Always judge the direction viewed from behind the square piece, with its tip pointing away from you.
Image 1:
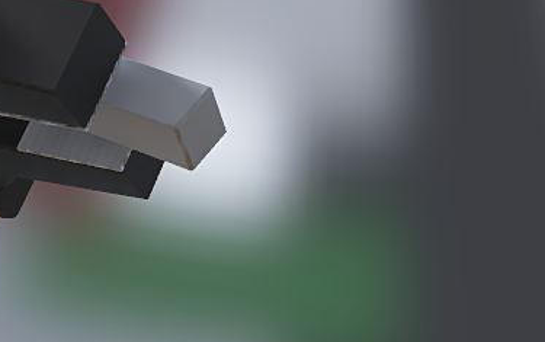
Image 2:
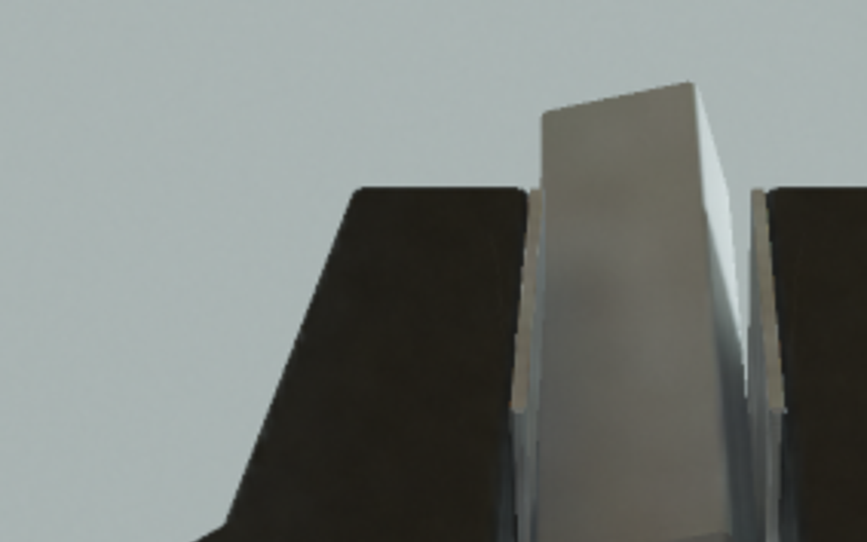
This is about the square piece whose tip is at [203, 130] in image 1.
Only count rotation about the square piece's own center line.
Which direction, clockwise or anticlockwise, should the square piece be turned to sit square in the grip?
Clockwise
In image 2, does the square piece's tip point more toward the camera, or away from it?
Away
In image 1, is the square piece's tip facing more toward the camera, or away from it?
Toward
